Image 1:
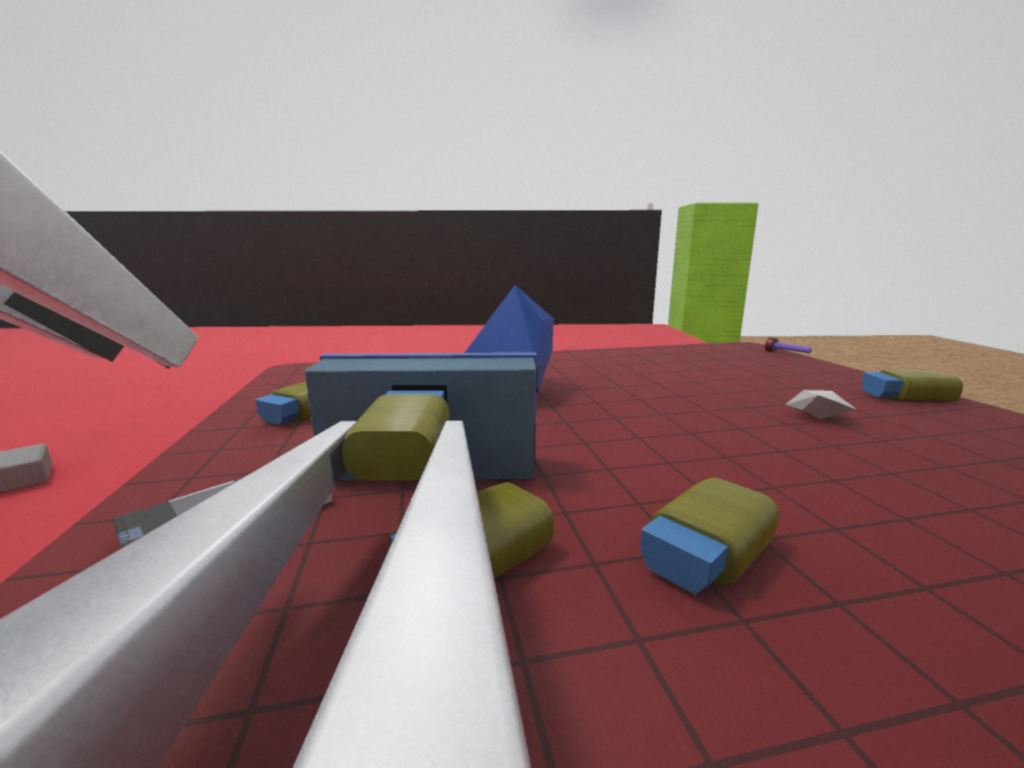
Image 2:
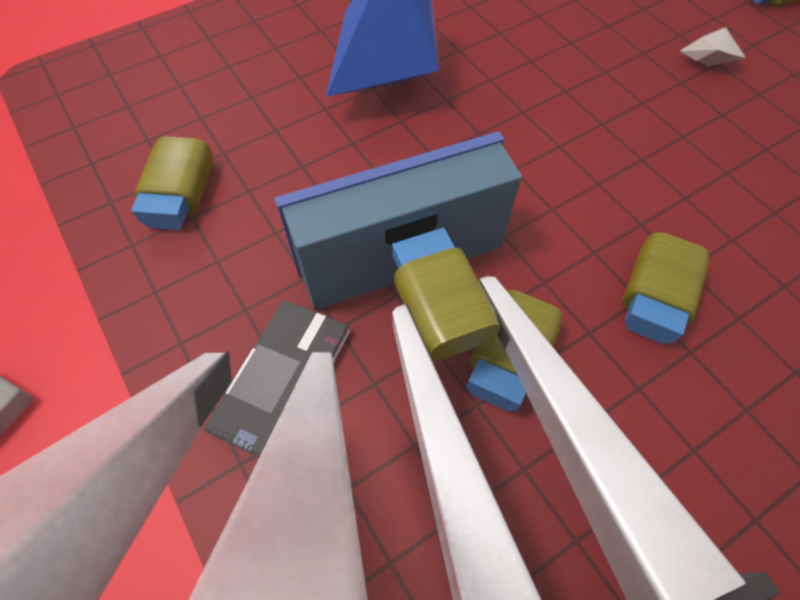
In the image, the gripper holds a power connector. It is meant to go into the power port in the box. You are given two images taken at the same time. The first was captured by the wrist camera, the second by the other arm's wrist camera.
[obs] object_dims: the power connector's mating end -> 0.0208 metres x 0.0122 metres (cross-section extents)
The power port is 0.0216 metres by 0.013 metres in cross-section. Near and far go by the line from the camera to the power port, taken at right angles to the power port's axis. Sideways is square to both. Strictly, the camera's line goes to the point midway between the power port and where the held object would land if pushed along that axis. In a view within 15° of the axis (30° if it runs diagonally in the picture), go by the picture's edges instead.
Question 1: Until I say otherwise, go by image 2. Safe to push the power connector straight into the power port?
Yes. It's lined up and straight, so push it straight in.
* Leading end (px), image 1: (417, 406)
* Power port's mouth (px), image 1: (420, 400)
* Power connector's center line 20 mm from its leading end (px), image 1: (405, 425)
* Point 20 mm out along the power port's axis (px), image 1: (409, 418)
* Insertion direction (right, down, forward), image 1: [-0.01, -0.28, 0.96]
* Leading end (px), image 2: (417, 244)
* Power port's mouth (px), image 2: (411, 232)
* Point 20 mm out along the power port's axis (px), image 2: (431, 273)
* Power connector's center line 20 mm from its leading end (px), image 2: (438, 287)
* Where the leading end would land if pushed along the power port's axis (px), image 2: (411, 232)
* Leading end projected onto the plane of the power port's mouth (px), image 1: (420, 400)
